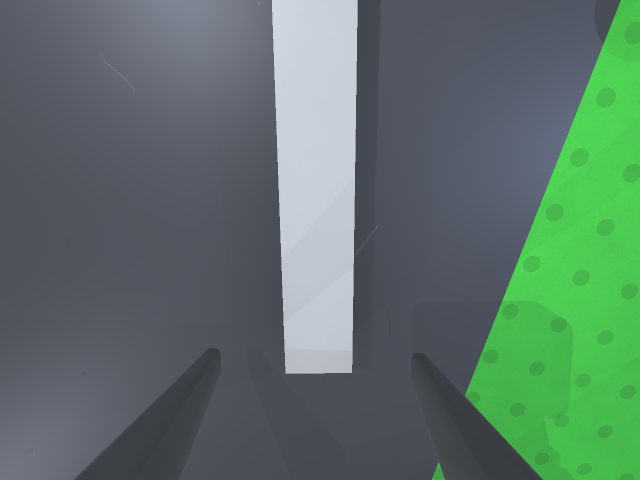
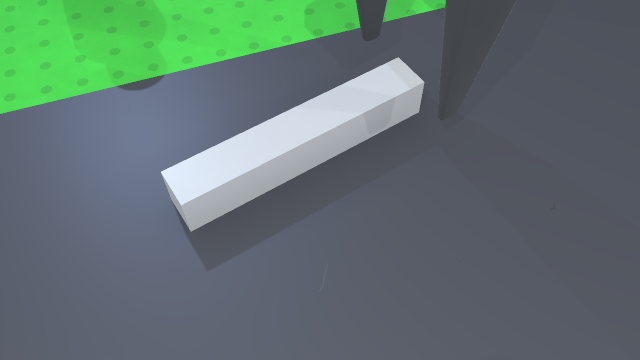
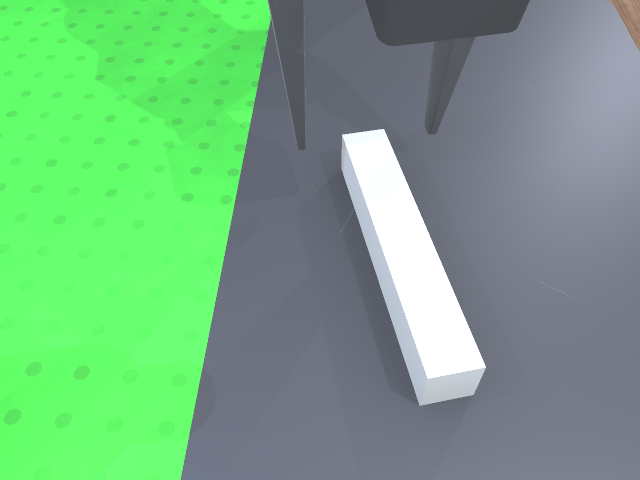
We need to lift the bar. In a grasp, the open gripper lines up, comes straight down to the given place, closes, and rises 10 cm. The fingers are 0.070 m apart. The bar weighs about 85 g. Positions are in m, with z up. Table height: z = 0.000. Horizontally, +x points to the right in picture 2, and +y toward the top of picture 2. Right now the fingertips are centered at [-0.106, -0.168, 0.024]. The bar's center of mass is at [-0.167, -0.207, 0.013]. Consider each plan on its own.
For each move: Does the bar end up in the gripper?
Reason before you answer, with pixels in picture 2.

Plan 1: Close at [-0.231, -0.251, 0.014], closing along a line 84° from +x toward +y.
Open fingertips: [156, 266] and [190, 152]
Their height above the table: 0.014 m
Way in: clear.
The fingers overlap it by 0.012 m from their tips.
They meet a corner or a slope.
That's too steep for friction to hold.
Answer: No

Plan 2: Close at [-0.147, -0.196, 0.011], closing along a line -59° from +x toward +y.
Open fingertips: [305, 88] and [370, 168]
Their height above the table: 0.011 m
Way in: clear.
The fingers overlap it by 0.014 m from their tips.
Width at the pads: 0.024 m
Once gripped, the pads press on it head-on.
Weight: about 85 g
Center of mass: [300, 139], 0.022 m horizontally from the middle of where it's gripped
The pads can hold that.
Answer: Yes

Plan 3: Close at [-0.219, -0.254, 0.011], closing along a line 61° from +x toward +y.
Open fingertips: [156, 267] and [235, 165]
Their height above the table: 0.011 m
Way in: a finger hits the bar at [238, 151].
Answer: No

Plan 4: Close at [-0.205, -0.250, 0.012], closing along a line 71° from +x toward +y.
Open fingertips: [197, 262] and [252, 154]
Their height above the table: 0.012 m
Way in: a finger hits the bar at [257, 140].
Answer: No

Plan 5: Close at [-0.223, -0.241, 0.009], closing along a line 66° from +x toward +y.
Open fingertips: [158, 248] and [227, 147]
Their height above the table: 0.009 m
Way in: clear.
The fingers overlap it by 0.017 m from their tips.
They meet a corner or a slope.
That's too steep for friction to hold.
Answer: No

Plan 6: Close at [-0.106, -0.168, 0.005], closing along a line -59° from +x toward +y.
Open fingertips: [371, 62] and [439, 135]
Their height above the table: 0.005 m
Way in: clear.
The fingers overlap it by 0.020 m from their tips.
Width at the pads: 0.024 m
Once gripped, the pads press on it head-on.
Weight: about 85 g
Center of mass: [300, 139], 0.074 m horizontally from the middle of where it's gripped
The pads can hold that.
Answer: Yes

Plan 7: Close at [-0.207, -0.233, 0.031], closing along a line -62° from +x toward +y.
Open fingertips: [194, 112] and [248, 208]
Their height above the table: 0.031 m
Way in: clear.
Between the pads: nothing. They close 0.006 m short of it.
Answer: No
